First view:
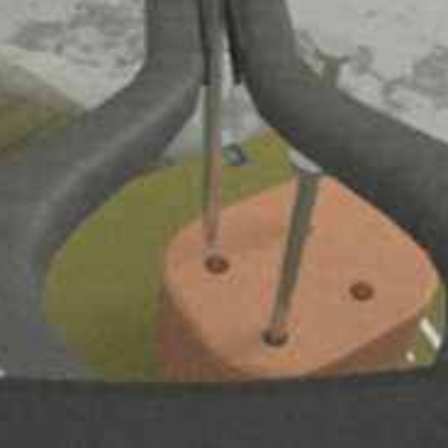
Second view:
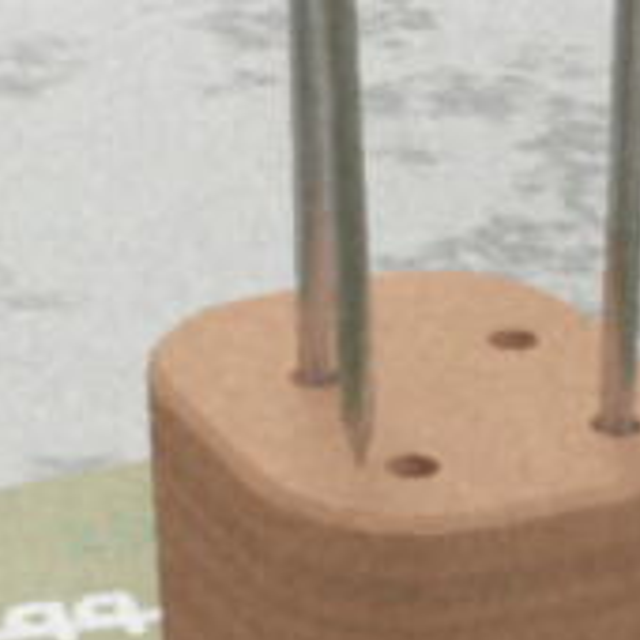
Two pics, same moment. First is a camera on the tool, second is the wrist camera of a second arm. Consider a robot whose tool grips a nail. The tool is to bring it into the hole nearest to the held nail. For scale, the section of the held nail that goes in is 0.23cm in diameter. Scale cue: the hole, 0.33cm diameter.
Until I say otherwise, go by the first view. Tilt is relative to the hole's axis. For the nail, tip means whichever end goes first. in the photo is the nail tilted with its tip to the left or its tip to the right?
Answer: right

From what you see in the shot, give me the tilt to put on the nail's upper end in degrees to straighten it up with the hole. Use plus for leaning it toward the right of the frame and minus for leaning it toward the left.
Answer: 3°

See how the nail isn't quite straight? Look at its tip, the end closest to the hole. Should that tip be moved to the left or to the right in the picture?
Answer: Left

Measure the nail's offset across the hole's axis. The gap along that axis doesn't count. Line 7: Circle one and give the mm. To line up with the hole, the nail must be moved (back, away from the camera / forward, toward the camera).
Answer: Forward, toward the camera, 2.9 mm

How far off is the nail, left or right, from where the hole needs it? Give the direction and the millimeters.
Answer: 1.2 mm left
